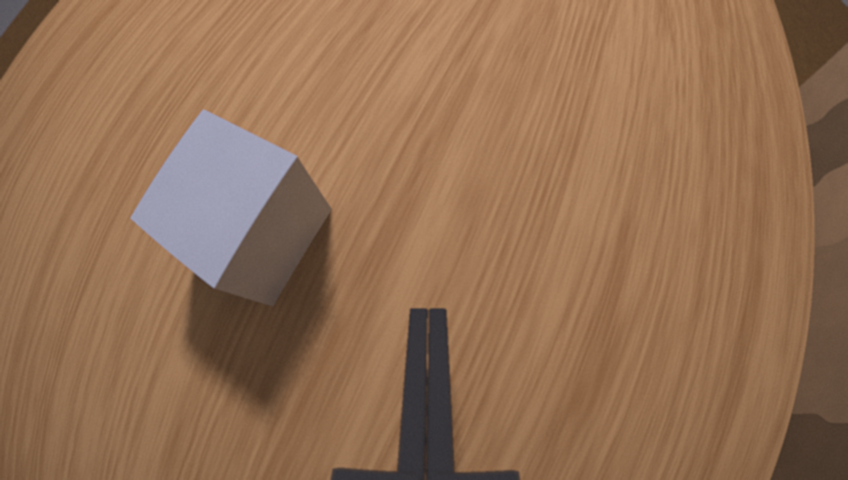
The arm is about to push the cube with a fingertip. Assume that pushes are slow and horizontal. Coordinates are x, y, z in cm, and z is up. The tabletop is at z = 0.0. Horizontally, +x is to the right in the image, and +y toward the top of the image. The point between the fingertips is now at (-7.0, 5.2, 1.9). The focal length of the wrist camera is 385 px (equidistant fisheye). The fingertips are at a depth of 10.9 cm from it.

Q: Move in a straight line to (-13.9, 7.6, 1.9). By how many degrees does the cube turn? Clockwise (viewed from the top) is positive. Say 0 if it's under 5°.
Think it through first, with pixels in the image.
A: The push goes from (427, 326) to (223, 245).
In the image, it goes mostly left.
The center of mass is at (235, 212).
The push's line passes below the center of mass.
Pushing left, below the center of mass, turns it clockwise.
Answer: 32
